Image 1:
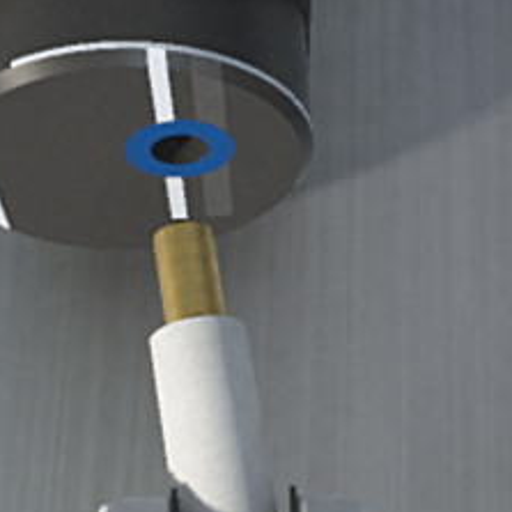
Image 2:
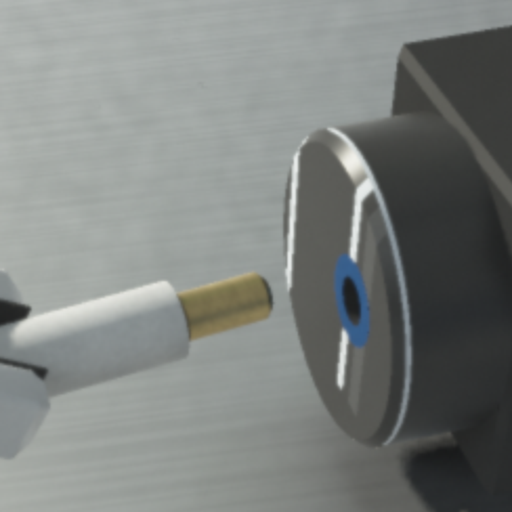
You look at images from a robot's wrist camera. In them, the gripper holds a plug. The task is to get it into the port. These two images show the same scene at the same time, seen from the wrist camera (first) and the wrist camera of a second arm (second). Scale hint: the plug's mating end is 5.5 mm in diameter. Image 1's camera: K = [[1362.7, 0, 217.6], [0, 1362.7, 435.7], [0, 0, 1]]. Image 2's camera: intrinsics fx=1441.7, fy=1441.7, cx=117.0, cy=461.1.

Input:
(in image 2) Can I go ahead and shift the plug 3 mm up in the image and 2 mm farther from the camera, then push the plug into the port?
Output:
Not yet. That move goes the wrong way. Tilt the plug's tail end 4.8° up in the image and 3.6° farther from the camera, pivoting on its leading end. Move the plug 3 mm down in the image and 2 mm farther from the camera. Then slide it straight in.
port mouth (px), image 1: [179, 149]
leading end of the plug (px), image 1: [181, 227]
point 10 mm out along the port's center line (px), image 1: [183, 241]
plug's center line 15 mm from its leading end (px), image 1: [204, 376]
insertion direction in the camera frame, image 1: [-0.05, -0.95, 0.32]
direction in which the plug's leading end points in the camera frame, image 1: [-0.15, -0.94, 0.30]
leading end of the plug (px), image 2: [266, 293]
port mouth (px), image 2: [351, 301]
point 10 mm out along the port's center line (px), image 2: [268, 317]
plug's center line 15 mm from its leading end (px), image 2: [140, 329]
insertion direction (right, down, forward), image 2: [0.97, -0.20, 0.15]
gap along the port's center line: 10 mm
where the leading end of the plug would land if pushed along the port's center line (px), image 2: [354, 276]
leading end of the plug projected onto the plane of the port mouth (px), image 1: [177, 130]

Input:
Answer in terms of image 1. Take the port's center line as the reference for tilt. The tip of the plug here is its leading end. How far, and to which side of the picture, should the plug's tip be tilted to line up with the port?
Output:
5.9° to the right

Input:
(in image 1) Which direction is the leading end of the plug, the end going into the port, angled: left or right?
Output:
left
